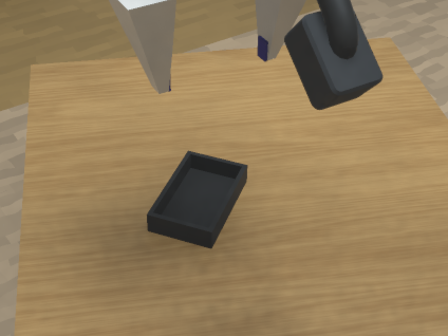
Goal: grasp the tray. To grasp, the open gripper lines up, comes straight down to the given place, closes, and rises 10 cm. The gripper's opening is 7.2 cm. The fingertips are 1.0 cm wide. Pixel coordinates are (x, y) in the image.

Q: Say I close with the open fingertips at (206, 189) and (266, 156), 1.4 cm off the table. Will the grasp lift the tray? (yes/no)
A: yes
